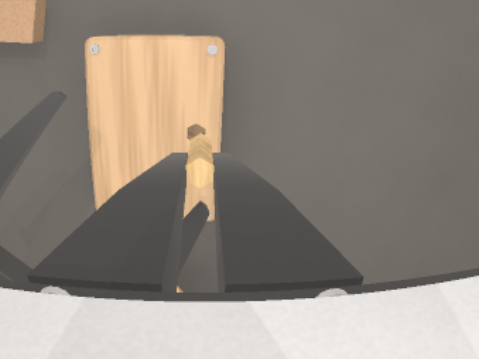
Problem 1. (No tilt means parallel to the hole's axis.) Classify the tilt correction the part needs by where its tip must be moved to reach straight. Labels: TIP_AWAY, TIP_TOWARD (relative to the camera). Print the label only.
TIP_TOWARD
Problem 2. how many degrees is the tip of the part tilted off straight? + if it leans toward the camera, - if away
-8.4°
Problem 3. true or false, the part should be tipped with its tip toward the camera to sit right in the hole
true
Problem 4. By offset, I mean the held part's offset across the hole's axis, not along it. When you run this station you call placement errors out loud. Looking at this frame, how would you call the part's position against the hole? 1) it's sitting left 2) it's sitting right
2
